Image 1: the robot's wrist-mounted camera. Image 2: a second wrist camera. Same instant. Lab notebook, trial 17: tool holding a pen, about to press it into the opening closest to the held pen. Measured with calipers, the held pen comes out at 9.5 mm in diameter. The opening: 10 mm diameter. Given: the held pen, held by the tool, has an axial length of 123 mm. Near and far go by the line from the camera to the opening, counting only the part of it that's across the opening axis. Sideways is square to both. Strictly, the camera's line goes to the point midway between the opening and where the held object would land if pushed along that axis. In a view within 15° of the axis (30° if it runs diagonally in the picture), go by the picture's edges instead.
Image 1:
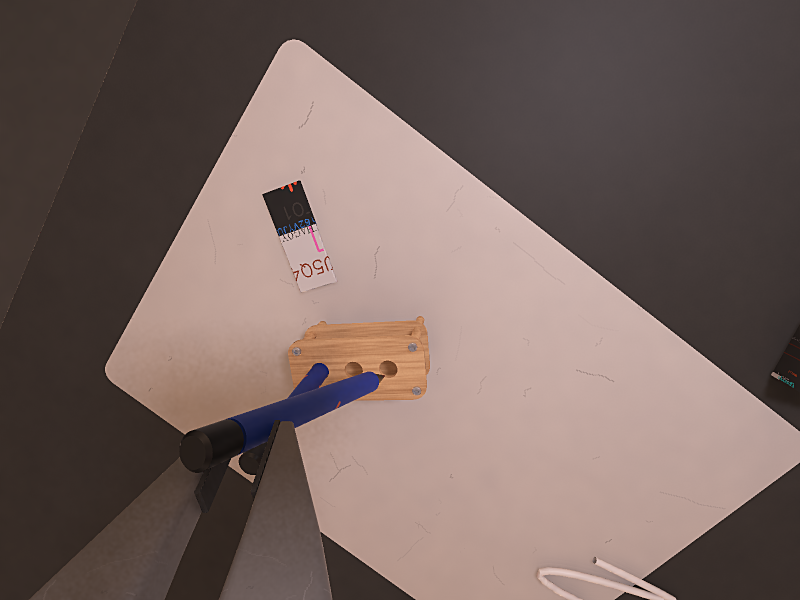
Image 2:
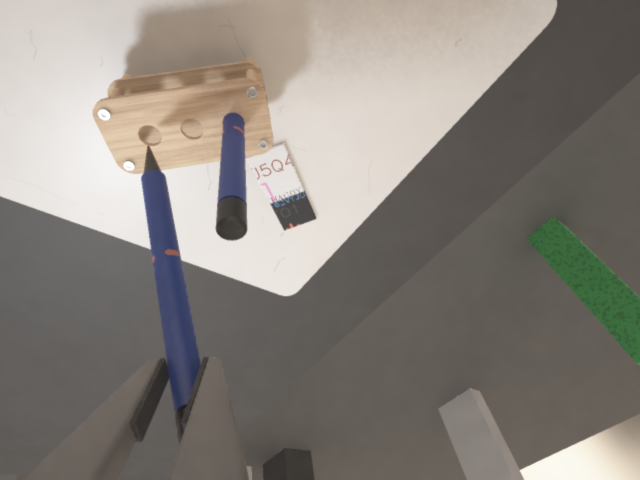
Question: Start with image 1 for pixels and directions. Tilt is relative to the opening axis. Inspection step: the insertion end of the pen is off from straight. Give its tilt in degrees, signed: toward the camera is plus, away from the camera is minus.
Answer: -12.7°
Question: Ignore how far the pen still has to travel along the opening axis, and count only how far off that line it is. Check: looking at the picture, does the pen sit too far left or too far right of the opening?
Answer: Too far left
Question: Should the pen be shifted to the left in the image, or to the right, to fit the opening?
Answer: It should be shifted to the right.
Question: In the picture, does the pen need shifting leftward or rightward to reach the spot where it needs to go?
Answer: It needs shifting rightward.
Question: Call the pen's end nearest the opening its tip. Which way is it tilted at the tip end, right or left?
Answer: right
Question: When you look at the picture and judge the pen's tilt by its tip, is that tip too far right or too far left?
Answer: The tip is too far right.
